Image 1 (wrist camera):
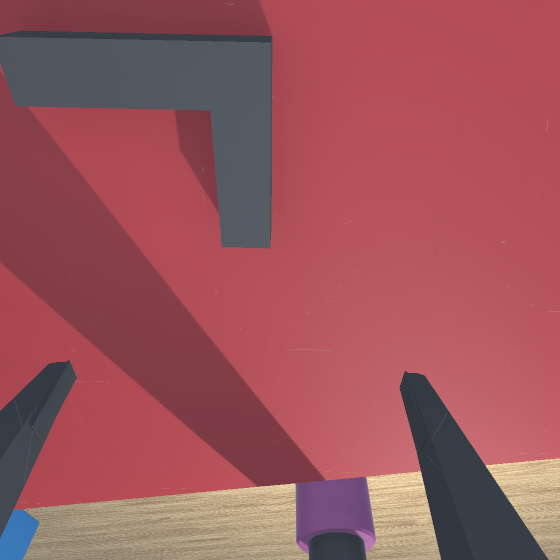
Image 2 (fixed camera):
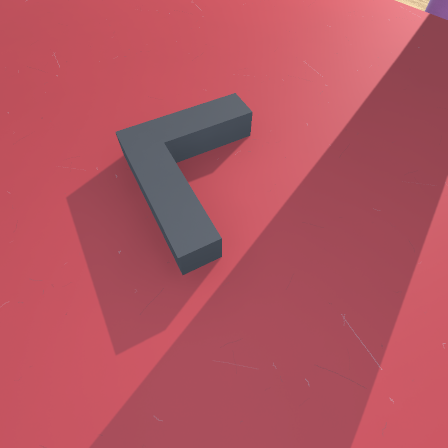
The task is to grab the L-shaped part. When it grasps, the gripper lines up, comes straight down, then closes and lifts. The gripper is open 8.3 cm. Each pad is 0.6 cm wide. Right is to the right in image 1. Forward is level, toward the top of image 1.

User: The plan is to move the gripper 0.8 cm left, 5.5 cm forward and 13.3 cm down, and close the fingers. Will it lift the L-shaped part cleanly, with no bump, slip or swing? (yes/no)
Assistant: no
